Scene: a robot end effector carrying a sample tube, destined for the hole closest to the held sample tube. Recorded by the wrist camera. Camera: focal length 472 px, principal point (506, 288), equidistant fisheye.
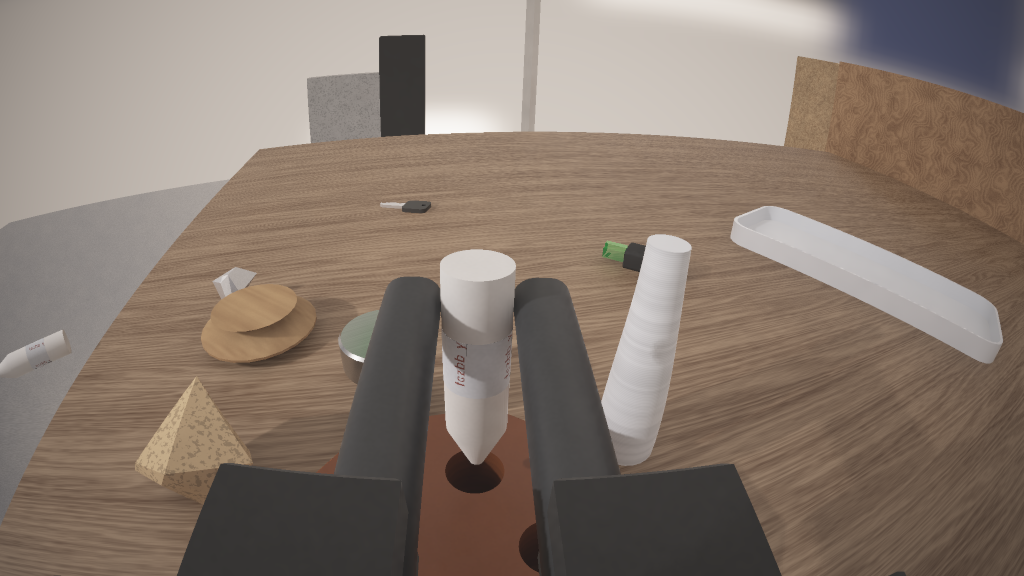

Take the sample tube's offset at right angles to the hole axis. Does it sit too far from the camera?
No.
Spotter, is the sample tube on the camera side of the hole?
Yes
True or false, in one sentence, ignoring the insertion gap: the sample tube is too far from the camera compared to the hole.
False, it is not too far from the camera.
